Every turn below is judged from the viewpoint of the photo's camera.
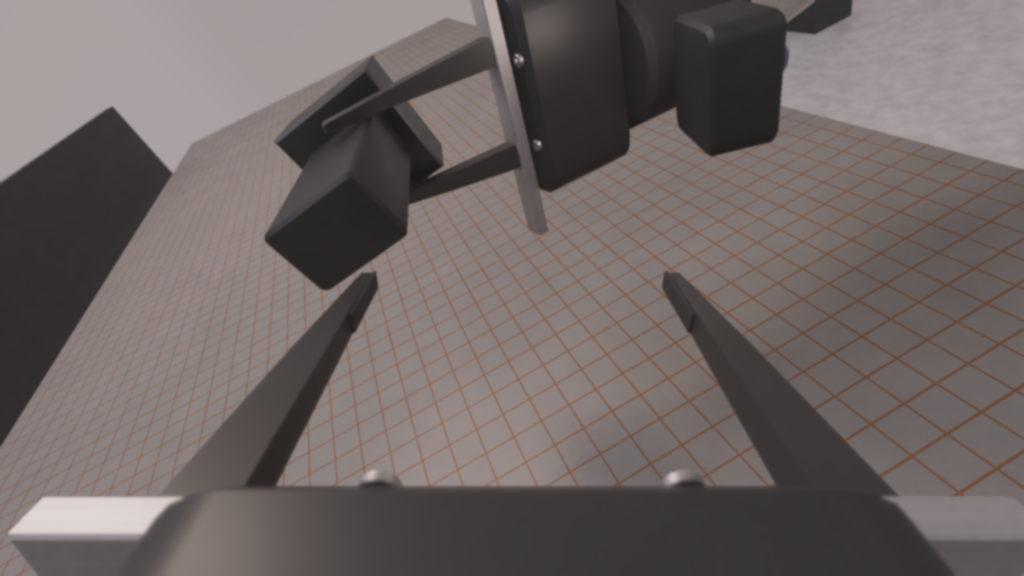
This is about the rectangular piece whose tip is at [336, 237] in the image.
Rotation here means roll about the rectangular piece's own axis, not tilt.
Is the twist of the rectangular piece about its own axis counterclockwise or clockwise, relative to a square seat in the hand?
Counterclockwise

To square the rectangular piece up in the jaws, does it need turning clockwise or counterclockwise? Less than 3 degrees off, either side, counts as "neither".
Clockwise
